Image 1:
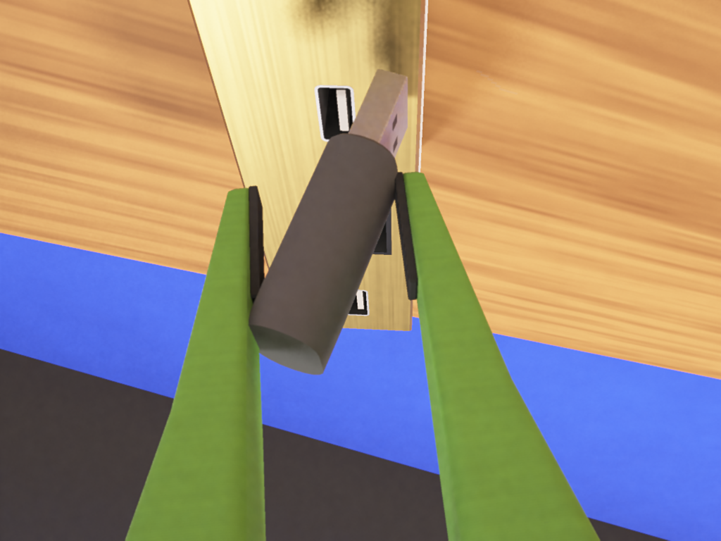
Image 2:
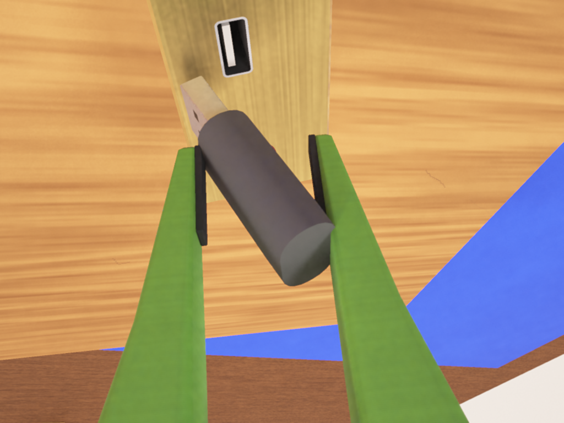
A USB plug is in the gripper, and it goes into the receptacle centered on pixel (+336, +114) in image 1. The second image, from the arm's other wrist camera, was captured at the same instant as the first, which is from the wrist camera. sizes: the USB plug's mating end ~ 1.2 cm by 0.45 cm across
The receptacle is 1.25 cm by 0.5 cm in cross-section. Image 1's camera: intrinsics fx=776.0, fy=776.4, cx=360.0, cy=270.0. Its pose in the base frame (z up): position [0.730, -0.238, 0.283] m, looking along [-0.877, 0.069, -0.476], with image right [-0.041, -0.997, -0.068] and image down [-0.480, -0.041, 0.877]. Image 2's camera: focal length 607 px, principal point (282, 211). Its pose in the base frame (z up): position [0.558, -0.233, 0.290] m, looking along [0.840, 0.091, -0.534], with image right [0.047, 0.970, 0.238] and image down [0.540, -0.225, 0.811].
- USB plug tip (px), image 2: (196, 103)

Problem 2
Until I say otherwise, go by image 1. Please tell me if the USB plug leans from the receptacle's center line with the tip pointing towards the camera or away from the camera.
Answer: Towards

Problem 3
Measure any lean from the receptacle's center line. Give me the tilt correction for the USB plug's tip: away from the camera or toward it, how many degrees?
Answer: Away from the camera, 6°
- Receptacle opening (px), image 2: (234, 48)
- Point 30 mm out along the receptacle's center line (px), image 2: (272, 176)
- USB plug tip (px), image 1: (393, 98)

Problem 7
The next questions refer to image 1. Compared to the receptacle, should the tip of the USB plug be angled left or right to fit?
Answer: Left.

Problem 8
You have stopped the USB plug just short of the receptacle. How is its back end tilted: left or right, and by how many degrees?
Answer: Left, 16°
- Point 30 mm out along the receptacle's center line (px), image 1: (318, 284)

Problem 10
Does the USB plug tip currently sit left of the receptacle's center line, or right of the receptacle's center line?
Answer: Right

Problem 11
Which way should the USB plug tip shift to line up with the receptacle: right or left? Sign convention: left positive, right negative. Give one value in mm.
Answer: 8.3
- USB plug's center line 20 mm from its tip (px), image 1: (343, 213)

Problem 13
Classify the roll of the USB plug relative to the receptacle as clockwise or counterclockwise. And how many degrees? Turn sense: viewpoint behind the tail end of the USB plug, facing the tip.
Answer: 0°
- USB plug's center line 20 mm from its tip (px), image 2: (245, 170)
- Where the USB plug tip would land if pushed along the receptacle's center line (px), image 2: (193, 90)
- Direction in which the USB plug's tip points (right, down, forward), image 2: [-0.50, -0.67, 0.54]
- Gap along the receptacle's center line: 3.5 mm

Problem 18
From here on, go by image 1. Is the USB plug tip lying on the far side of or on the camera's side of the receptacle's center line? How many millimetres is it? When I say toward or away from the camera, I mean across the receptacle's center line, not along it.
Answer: 9.0 mm to the camera's side
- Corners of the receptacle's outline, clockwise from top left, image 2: (216, 23), (244, 18), (251, 70), (225, 76)
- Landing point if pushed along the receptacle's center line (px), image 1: (394, 79)

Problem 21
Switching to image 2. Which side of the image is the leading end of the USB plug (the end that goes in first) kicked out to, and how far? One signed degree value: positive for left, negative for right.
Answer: 17°

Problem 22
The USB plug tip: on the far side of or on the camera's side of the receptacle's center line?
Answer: Far side

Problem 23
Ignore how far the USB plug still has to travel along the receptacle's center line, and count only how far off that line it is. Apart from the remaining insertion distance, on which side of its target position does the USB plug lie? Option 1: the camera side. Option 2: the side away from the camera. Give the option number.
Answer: 2
